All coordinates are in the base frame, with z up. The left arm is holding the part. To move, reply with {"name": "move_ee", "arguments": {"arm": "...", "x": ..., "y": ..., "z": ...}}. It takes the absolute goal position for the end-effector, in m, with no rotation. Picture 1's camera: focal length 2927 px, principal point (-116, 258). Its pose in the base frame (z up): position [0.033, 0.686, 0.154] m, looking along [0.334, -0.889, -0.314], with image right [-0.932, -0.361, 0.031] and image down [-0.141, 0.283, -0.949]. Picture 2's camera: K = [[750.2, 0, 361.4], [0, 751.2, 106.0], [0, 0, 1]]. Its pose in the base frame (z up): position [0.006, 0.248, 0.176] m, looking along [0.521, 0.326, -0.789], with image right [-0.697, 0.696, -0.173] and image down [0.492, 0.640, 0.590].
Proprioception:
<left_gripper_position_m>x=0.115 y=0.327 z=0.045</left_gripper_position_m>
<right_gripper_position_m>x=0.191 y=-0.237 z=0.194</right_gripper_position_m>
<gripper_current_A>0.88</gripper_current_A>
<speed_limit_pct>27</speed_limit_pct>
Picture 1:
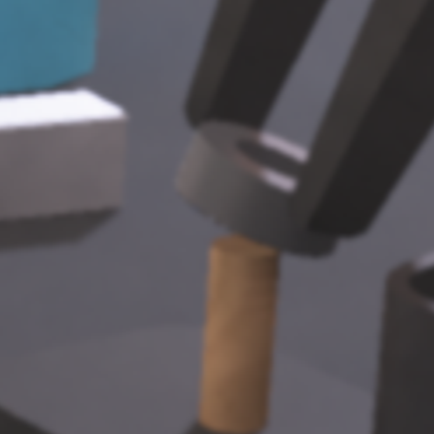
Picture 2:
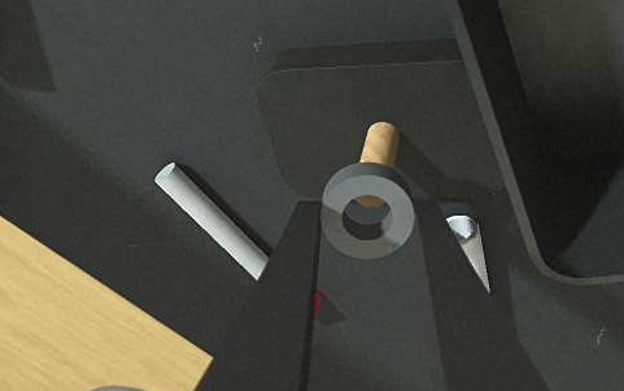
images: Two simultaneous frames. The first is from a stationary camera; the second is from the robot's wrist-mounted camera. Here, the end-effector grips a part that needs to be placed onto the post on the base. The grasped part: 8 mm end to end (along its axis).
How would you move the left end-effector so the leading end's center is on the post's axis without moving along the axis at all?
{"name": "move_ee", "arguments": {"arm": "left", "x": 0.116, "y": 0.328, "z": 0.045}}
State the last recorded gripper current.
0.88 A
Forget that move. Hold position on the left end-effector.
{"name": "move_ee", "arguments": {"arm": "left", "x": 0.115, "y": 0.327, "z": 0.045}}
